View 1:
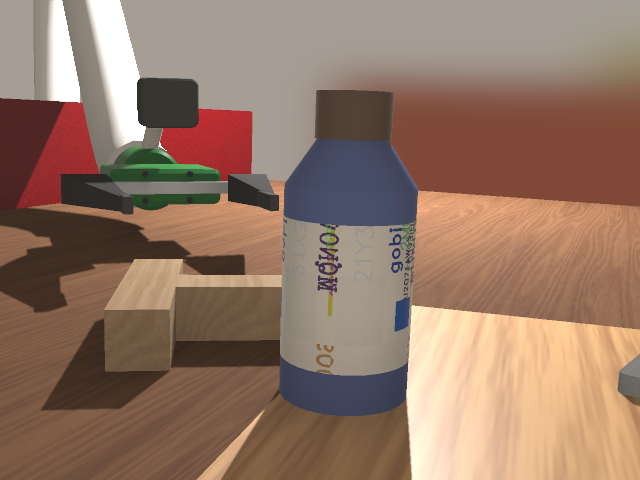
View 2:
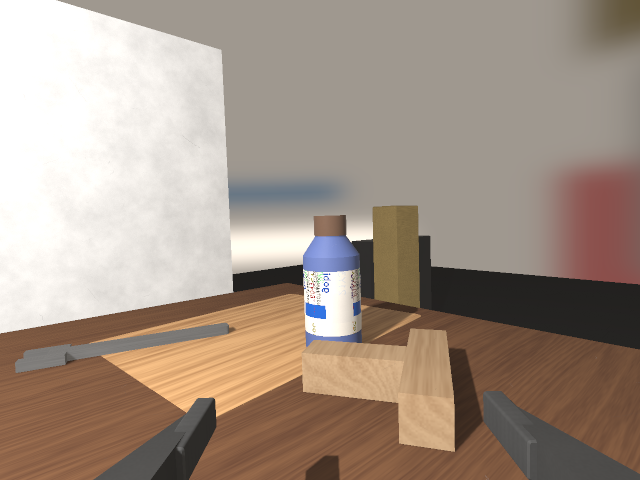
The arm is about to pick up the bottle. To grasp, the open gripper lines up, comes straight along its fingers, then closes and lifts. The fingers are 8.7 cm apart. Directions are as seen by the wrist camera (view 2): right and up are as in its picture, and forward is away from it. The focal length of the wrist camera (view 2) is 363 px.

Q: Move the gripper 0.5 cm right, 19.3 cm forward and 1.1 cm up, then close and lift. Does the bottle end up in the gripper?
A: Yes.
